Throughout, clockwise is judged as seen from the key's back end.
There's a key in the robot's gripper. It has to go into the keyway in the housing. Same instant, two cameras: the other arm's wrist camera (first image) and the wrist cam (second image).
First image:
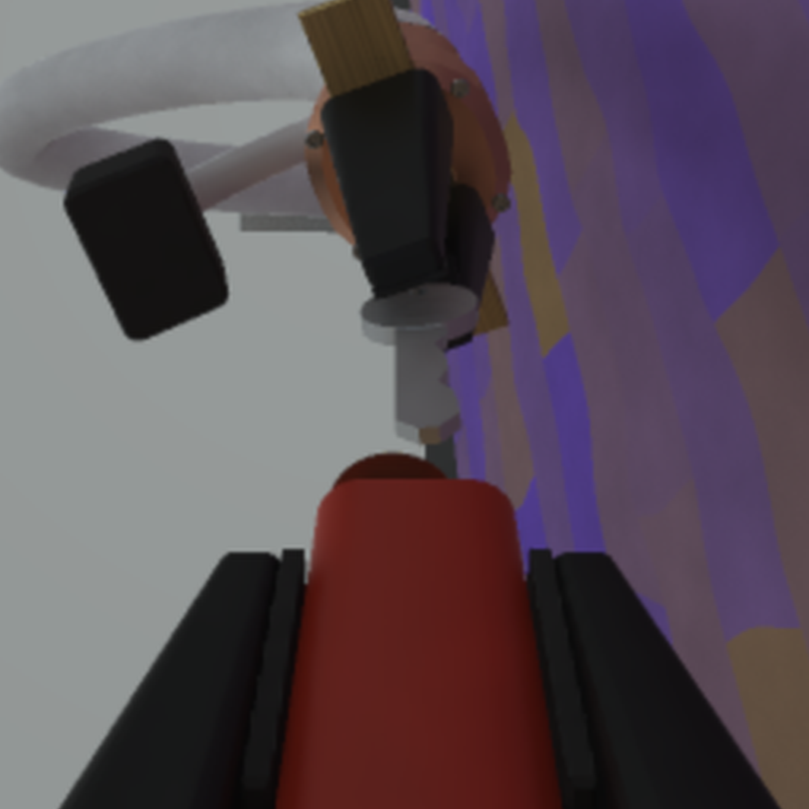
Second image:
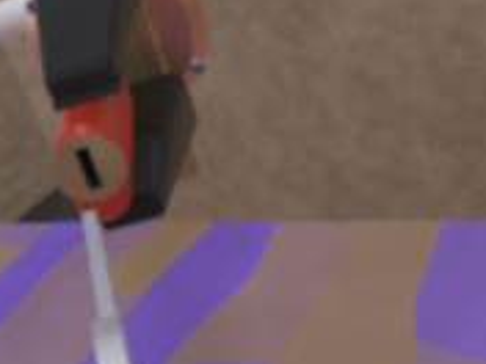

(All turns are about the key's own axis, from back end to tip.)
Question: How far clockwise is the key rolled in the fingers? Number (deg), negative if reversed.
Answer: -14
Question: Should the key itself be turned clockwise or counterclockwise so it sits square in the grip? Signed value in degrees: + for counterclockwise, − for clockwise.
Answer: -14
